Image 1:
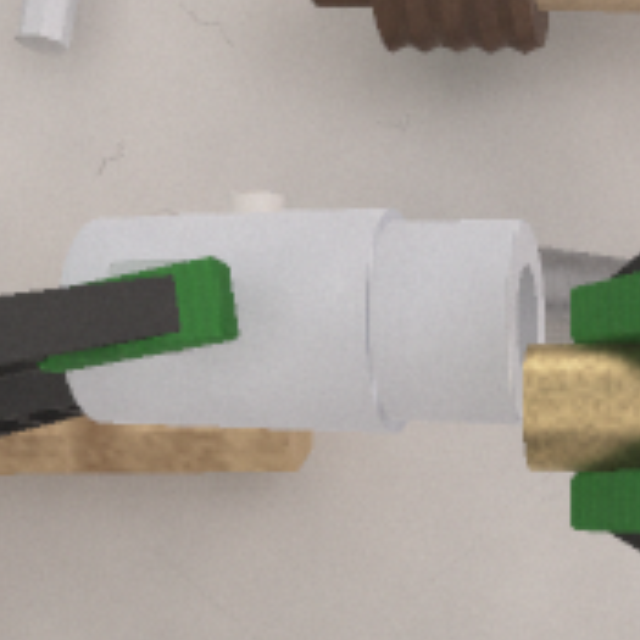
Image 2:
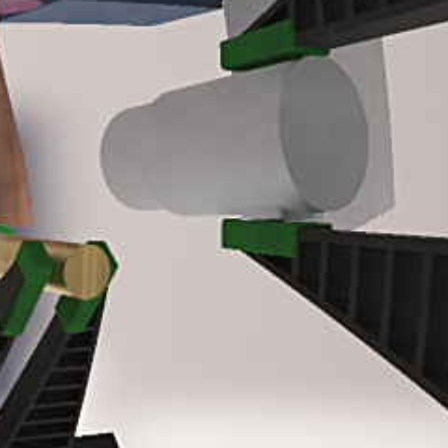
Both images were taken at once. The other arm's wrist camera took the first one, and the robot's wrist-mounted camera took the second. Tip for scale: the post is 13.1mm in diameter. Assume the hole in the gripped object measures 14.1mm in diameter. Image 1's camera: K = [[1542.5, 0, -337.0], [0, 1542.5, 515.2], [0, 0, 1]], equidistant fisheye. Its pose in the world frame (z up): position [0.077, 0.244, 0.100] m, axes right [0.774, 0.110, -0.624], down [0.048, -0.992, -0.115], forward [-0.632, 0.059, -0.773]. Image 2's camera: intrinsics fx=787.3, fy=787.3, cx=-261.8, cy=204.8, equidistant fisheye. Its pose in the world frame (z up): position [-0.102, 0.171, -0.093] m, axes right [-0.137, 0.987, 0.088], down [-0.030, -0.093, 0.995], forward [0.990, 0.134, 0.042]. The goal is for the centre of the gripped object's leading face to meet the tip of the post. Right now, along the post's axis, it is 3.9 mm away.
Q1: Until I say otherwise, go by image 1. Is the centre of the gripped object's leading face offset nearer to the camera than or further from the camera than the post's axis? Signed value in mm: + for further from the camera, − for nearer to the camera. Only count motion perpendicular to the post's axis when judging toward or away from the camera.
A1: 28.0

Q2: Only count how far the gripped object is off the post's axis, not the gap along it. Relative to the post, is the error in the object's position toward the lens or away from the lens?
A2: Away from the lens

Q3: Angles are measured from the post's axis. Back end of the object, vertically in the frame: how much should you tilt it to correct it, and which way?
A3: 2°, down
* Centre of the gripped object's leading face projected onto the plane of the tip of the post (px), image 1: [558, 322]
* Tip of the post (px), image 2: [87, 272]
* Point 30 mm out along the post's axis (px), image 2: [162, 286]
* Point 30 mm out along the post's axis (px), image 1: [263, 408]
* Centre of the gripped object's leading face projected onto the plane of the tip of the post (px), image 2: [131, 159]
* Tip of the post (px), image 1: [530, 407]
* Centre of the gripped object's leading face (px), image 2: [140, 158]
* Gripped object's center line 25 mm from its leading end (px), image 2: [209, 149]
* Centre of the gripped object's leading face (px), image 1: [527, 322]

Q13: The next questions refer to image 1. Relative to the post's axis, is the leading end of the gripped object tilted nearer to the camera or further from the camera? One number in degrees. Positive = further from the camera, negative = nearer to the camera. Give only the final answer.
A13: -3

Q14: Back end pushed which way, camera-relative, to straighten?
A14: Toward the camera.
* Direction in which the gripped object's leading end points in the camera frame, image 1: [0.73, 0.06, -0.68]
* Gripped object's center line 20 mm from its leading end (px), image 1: [375, 320]

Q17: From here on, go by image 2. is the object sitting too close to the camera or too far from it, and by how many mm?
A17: too far from the camera, 11.2 mm
